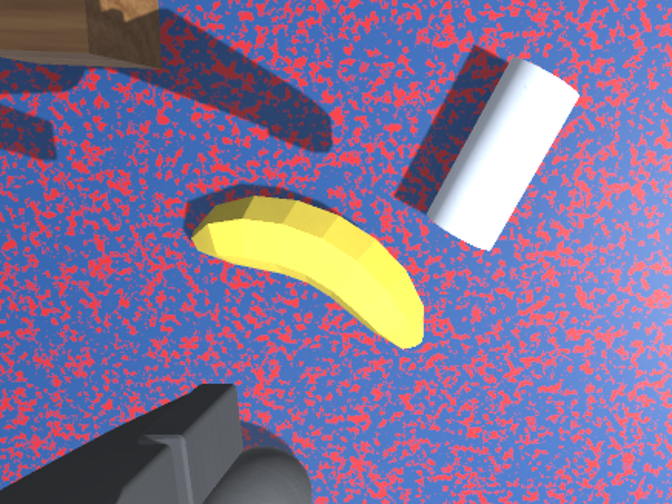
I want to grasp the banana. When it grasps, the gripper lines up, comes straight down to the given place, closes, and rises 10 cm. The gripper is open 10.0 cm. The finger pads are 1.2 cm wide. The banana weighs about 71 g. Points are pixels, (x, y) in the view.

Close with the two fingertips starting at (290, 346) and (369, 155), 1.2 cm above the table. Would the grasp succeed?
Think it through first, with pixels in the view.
Way in: clear.
The fingers overlap it by 1.9 cm from their tips.
Width at the pads: 3.6 cm
Once gripped, the pads press on it about 5° from head-on.
Weight: about 71 g
Center of mass: (318, 260), 0.6 cm horizontally from the middle of where it's gripped
The pads can hold that.
Answer: Yes
